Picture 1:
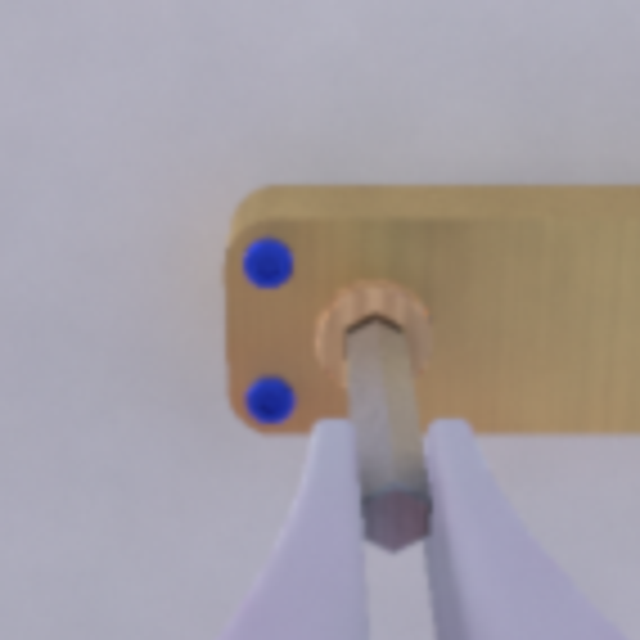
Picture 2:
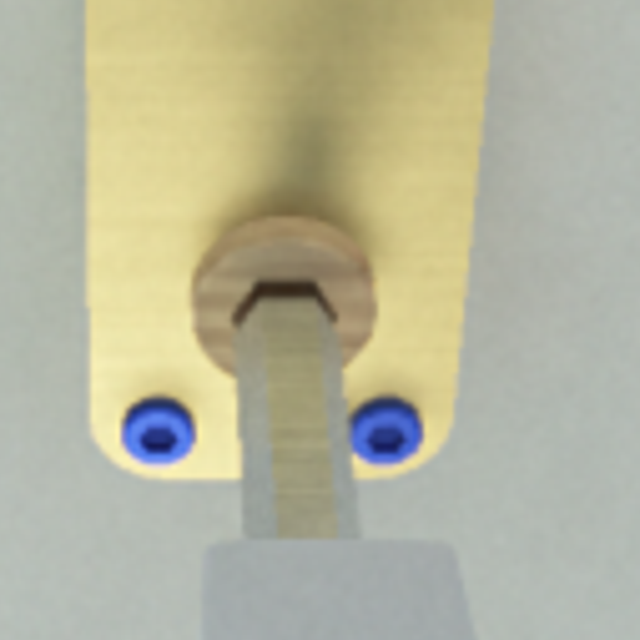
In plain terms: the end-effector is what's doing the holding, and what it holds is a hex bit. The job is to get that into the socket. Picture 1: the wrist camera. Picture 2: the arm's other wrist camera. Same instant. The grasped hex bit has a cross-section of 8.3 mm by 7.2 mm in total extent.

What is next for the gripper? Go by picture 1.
It's lined up and straight, so guide it straight in.
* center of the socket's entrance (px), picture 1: [374, 343]
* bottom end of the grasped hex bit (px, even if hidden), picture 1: [375, 350]
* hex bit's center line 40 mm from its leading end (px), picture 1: [394, 514]
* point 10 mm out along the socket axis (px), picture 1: [378, 377]
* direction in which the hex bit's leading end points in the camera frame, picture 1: [-0.03, -0.41, 0.91]
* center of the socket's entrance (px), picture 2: [284, 318]
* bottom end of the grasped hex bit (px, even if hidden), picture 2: [285, 333]
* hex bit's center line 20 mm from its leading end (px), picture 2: [299, 498]
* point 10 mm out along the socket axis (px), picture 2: [290, 396]
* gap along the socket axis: 2.0 mm
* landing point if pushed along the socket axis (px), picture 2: [284, 318]
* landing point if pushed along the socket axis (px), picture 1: [374, 343]
